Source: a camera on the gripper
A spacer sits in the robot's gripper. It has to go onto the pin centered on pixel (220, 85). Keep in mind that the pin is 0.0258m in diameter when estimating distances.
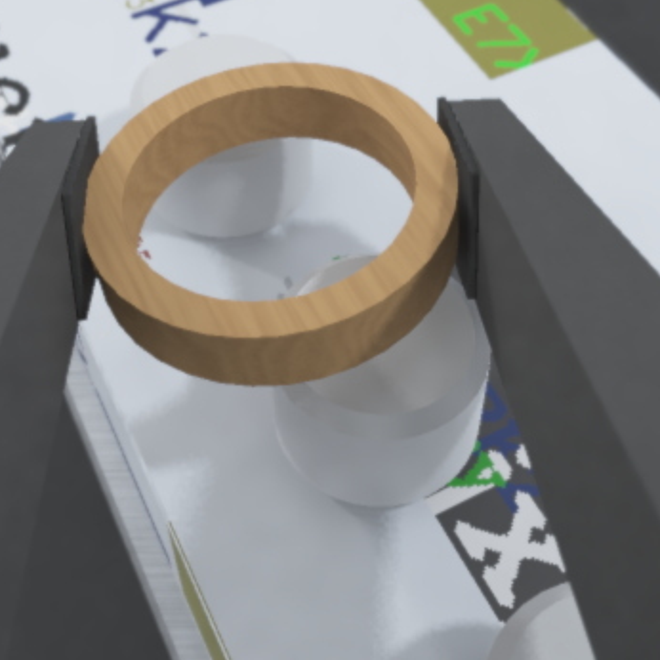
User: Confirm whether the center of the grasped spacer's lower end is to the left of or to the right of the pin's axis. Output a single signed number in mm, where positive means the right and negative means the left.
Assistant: 5.6

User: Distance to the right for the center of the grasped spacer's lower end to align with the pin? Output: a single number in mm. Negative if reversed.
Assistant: -5.6

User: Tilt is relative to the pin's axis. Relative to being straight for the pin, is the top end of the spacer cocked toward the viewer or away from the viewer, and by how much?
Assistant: Away from the viewer, 3°

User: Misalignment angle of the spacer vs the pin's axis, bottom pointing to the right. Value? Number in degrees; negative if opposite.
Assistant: 4

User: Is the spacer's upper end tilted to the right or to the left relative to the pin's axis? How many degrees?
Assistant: Left, 4°

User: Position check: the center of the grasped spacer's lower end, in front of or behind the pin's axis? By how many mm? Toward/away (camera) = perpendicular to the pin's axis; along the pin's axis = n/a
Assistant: In front, 32.0 mm

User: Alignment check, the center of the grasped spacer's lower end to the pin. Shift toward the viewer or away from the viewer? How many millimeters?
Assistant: Away, 32.0 mm
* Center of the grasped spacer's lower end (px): (276, 235)
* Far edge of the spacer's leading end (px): (265, 115)
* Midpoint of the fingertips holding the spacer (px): (269, 163)
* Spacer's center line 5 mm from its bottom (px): (271, 206)
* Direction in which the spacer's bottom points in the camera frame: [0.10, 0.72, 0.69]
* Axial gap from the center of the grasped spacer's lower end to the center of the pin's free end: 5.4 mm
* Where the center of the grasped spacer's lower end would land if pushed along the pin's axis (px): (278, 263)
